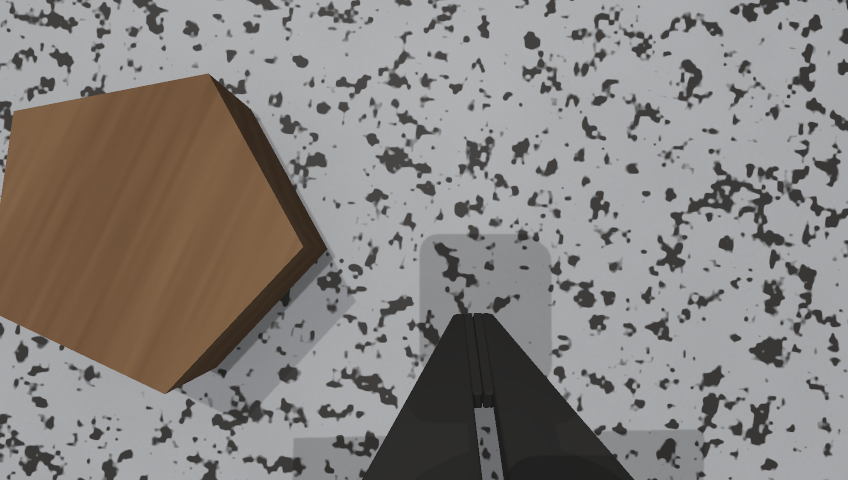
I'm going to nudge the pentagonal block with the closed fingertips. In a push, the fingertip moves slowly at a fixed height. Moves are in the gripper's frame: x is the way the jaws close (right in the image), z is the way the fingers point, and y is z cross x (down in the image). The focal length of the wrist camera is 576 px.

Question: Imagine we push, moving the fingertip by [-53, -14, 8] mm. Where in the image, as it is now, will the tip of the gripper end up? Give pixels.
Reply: [238, 254]

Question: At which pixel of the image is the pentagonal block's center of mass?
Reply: [166, 229]

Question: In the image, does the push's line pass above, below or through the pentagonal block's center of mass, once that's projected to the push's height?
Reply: Through it

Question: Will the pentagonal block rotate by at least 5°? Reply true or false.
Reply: false

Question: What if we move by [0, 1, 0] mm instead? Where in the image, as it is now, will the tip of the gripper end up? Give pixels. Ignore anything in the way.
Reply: [472, 322]

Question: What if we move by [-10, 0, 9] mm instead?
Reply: [426, 299]

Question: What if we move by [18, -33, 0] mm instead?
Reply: [568, 185]
